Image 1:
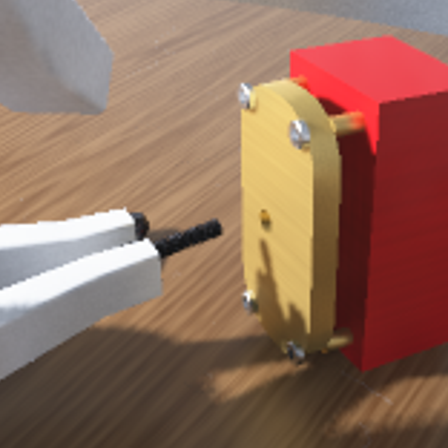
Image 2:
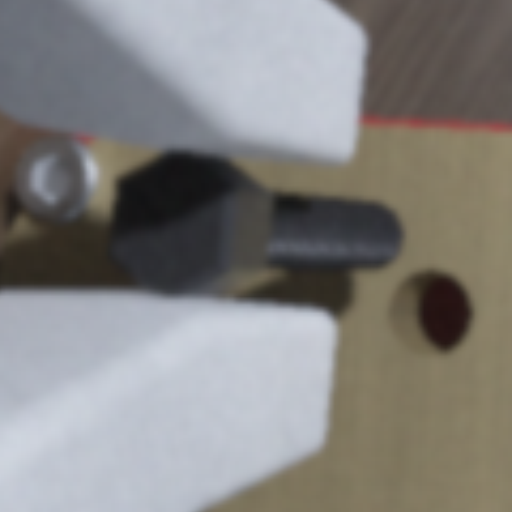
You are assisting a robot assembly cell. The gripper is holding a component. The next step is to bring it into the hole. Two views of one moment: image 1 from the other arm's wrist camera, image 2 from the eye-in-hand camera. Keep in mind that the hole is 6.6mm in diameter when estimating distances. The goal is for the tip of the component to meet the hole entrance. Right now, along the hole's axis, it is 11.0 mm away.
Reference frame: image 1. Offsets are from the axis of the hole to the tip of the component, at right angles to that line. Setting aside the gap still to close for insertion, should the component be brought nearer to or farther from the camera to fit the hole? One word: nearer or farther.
nearer
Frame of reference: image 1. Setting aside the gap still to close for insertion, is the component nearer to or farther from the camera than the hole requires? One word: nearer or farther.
farther
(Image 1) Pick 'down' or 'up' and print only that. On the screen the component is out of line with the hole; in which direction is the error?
up
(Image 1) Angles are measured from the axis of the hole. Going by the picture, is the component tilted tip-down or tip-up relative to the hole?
tip-up
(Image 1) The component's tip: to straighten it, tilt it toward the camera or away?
Away, by 3°.
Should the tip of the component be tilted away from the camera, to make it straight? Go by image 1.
Yes
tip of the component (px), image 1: (218, 226)
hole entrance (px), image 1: (266, 221)
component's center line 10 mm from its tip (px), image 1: (184, 240)
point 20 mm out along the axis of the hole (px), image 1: (195, 240)
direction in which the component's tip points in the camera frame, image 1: [0.88, -0.37, 0.31]
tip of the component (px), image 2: (373, 235)
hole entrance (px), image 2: (430, 312)
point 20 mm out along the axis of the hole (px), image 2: (342, 314)
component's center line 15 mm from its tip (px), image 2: (269, 229)
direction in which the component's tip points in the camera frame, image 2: [0.26, 0.01, 0.96]
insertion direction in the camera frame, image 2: [0.15, 0.03, 0.99]
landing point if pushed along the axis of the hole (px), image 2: (419, 241)
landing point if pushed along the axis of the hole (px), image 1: (256, 217)
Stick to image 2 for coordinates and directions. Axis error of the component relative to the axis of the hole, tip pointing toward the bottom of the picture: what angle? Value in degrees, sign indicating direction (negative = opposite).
-1
